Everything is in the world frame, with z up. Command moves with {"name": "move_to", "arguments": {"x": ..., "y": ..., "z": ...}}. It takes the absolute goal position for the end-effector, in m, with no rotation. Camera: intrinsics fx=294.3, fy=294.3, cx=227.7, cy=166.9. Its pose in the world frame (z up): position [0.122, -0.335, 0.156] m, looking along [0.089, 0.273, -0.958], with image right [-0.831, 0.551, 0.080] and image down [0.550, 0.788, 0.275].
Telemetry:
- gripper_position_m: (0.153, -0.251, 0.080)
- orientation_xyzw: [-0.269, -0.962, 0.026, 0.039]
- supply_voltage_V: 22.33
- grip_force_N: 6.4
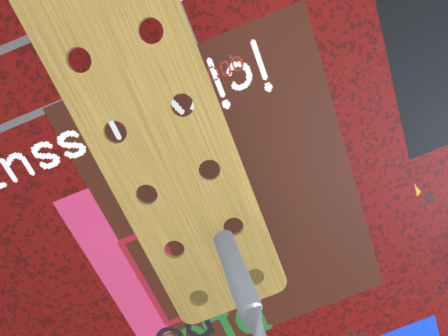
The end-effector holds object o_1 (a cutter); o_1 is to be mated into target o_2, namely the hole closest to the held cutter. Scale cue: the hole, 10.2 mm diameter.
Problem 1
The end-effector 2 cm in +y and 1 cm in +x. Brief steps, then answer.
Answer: Now at (0.153, -0.251, 0.080)
Move by (0.010, 0.020, 0.000)
x: 0.153 + 0.010 = 0.163
y: -0.251 + 0.020 = -0.231
z: 0.080 + 0.000 = 0.080
So: {"name": "move_to", "arguments": {"x": 0.163, "y": -0.231, "z": 0.080}}
